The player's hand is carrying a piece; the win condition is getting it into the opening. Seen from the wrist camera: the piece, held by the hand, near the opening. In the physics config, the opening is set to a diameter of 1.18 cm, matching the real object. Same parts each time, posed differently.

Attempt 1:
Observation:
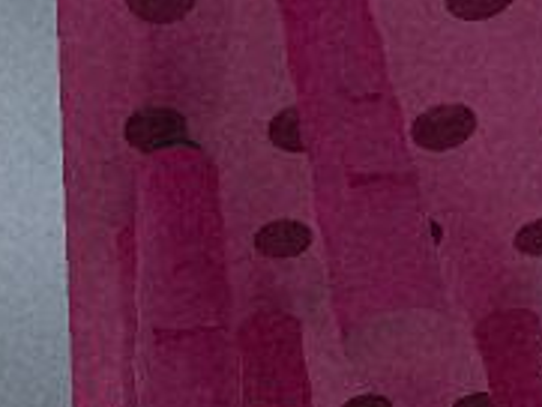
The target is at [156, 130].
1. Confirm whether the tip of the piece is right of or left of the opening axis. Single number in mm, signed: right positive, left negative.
3.3
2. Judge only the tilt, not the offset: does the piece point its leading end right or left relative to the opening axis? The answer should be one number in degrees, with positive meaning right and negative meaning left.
1.0
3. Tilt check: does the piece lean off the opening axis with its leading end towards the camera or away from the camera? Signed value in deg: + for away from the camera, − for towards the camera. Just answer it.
13.0
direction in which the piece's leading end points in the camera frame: [0.03, -0.56, 0.83]
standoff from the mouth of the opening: 7.9 mm

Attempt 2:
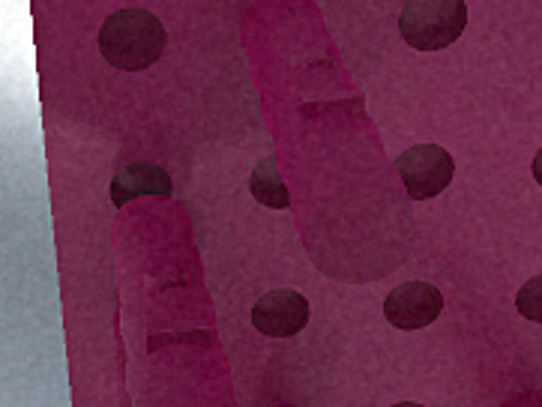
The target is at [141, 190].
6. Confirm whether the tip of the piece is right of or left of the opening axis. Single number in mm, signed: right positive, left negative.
1.1
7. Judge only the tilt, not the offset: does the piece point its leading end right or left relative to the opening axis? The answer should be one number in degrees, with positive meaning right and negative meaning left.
-2.5
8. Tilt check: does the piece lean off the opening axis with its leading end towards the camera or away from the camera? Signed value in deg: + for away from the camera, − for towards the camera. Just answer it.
4.9
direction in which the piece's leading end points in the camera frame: [-0.04, -0.42, 0.91]
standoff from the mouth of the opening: 7.9 mm

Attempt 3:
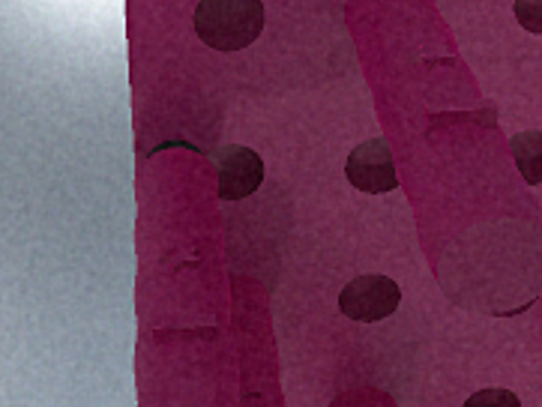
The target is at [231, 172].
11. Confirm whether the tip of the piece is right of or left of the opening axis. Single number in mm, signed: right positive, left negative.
-9.8
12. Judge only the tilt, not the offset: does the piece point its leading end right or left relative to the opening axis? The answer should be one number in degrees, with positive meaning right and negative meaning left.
-0.3
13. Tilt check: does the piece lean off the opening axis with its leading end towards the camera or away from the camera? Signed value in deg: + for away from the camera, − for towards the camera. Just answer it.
0.5
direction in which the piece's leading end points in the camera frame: [0.02, -0.55, 0.83]
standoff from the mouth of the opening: 1.6 mm

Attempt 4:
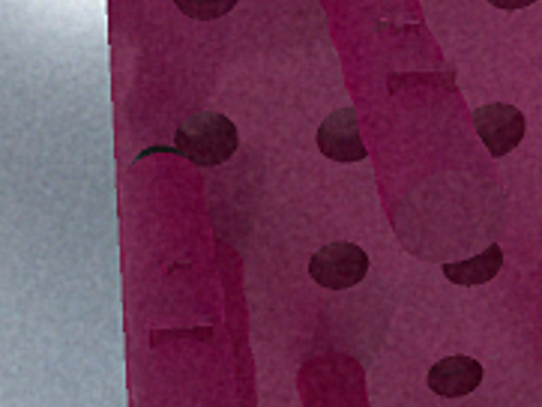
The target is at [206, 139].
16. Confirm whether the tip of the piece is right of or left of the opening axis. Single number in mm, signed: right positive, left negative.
-8.6
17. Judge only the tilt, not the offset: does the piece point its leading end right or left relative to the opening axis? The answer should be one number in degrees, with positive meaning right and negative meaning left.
-2.5
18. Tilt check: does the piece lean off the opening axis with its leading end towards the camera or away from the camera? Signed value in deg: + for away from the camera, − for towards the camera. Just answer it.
1.5
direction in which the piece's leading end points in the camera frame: [-0.02, -0.54, 0.84]
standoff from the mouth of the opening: 10.8 mm

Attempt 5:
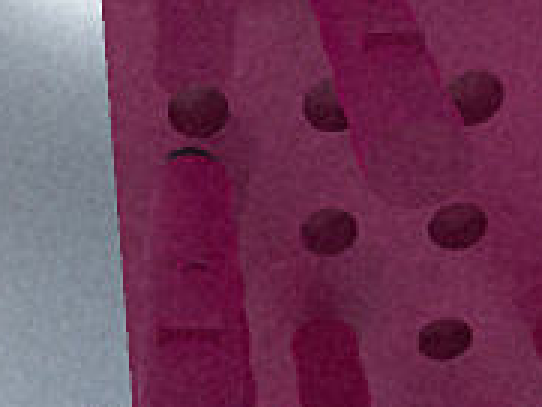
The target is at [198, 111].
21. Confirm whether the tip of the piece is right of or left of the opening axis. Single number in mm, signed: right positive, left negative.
-2.3
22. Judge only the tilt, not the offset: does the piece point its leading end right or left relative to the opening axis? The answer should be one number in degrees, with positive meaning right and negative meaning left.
1.8
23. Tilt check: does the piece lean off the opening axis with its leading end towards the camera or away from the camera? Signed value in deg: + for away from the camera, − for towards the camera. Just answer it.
2.0
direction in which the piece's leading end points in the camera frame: [0.06, -0.53, 0.84]
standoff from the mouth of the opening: 22.4 mm

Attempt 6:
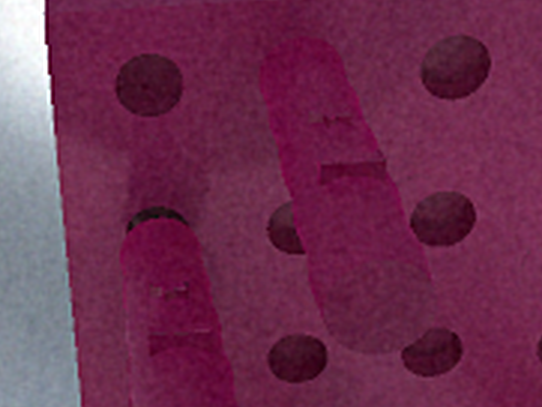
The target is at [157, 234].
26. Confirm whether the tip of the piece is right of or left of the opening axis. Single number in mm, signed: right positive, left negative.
0.2
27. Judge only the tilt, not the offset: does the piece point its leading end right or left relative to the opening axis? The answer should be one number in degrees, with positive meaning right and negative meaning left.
-2.2
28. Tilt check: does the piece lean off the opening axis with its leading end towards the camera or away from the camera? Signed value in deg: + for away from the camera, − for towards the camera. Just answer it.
9.3
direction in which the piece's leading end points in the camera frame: [-0.02, -0.35, 0.94]
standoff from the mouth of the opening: 2.3 mm

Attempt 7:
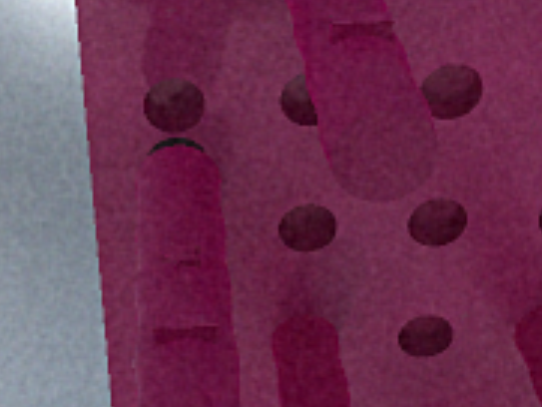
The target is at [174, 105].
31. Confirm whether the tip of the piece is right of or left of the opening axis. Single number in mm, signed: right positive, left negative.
0.0
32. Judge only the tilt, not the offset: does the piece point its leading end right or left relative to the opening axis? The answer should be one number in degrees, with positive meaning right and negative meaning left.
0.0
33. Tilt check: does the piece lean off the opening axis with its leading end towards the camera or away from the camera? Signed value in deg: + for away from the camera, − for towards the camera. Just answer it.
0.0
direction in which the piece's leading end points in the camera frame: [0.03, -0.56, 0.83]
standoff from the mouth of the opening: 20.8 mm

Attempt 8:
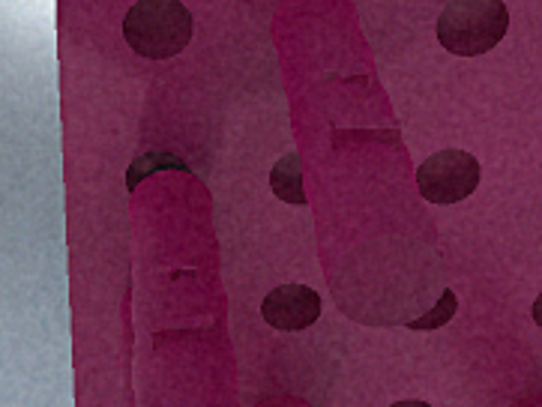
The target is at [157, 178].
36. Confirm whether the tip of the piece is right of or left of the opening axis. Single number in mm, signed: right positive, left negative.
2.0
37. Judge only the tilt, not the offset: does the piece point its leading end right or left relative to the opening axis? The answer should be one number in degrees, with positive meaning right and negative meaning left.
-1.2
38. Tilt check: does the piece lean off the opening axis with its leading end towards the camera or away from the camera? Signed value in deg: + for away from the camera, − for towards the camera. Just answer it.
4.7
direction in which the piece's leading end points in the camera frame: [0.01, -0.49, 0.87]
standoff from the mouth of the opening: 3.4 mm
